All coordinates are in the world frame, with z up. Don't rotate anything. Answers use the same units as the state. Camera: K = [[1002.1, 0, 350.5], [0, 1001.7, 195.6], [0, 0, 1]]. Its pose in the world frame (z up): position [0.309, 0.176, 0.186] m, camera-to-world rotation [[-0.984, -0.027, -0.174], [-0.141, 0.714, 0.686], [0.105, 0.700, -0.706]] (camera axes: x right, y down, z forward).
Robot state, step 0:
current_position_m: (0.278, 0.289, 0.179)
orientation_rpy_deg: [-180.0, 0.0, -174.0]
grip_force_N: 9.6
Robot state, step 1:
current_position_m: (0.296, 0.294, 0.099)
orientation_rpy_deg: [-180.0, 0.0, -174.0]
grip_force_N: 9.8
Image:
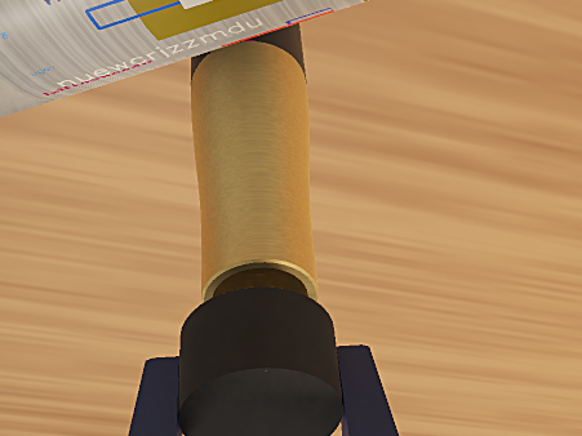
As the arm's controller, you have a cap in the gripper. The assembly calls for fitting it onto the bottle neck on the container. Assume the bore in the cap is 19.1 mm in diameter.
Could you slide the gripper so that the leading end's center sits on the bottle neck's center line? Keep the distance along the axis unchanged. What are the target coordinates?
(0.295, 0.294, 0.099)
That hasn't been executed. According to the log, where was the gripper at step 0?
(0.278, 0.289, 0.179)
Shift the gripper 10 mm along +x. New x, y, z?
(0.306, 0.294, 0.099)
